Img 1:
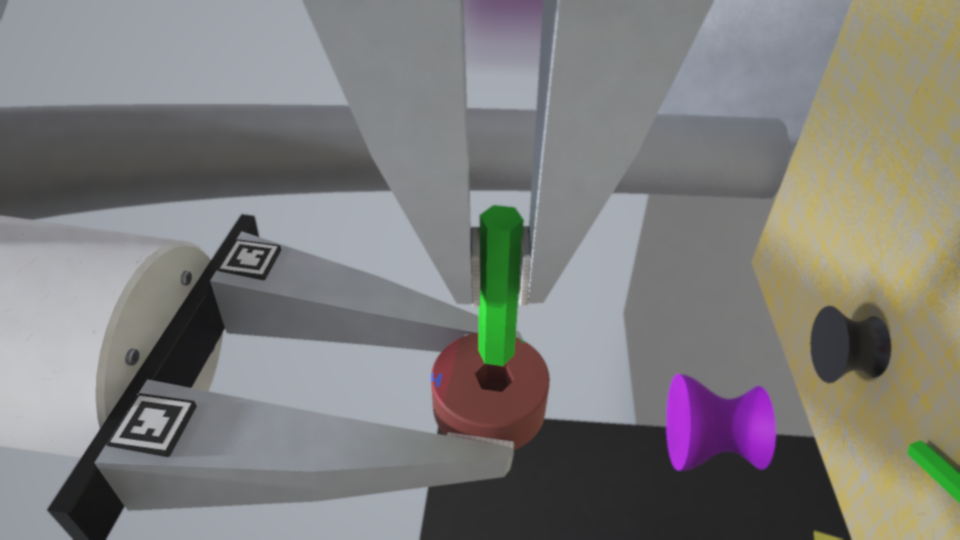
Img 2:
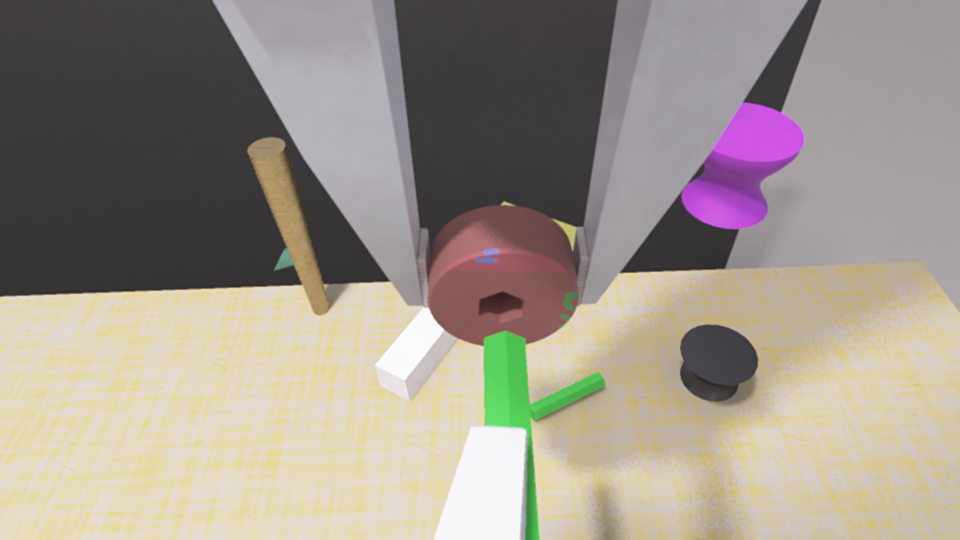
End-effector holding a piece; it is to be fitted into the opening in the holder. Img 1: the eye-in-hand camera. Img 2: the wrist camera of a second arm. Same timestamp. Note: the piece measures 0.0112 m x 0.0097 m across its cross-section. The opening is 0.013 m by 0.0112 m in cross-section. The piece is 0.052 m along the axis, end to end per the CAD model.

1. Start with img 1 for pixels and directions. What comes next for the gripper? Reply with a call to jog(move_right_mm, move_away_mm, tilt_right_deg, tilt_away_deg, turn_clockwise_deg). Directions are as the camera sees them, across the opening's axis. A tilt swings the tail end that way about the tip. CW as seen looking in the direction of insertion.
jog(-0.2, -0.4, 0, 0, 0)
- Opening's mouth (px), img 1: (494, 376)
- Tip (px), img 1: (496, 352)
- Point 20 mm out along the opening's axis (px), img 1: (496, 334)
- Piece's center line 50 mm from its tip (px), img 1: (501, 223)
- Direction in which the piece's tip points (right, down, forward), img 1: [-0.02, 0.73, 0.68]
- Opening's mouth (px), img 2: (501, 308)
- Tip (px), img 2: (504, 345)
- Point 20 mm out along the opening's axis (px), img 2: (503, 374)
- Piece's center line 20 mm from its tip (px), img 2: (507, 419)
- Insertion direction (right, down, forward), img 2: [-0.02, -0.73, 0.68]
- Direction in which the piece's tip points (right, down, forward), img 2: [-0.02, -0.73, 0.68]
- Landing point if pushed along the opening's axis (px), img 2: (502, 308)
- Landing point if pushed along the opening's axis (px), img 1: (495, 375)
